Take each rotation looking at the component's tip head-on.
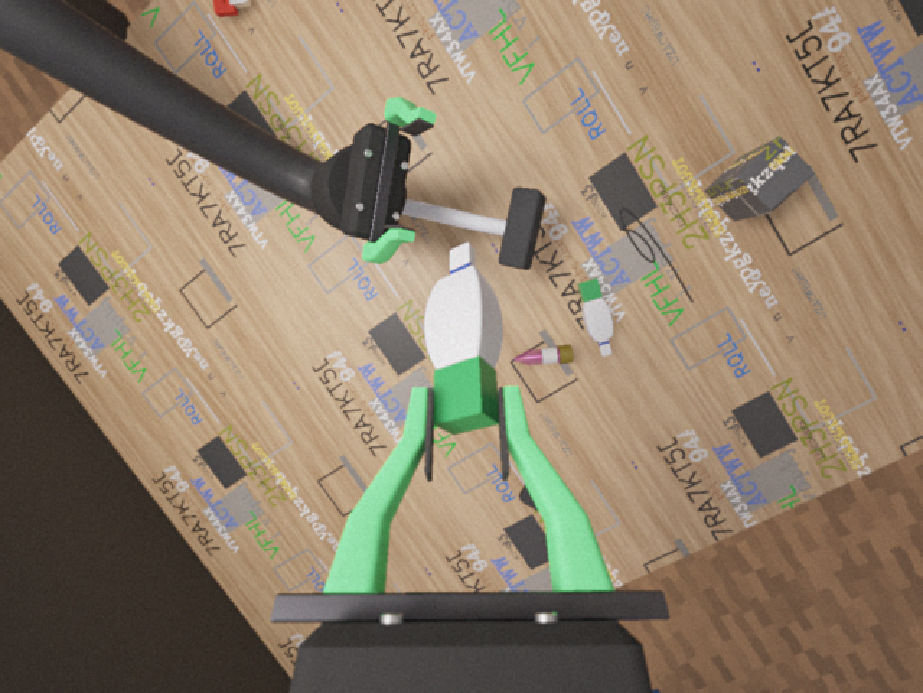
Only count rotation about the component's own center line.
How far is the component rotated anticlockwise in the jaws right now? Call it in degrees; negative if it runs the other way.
-31

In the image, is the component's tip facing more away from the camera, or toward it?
Away

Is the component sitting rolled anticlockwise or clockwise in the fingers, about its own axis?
Clockwise
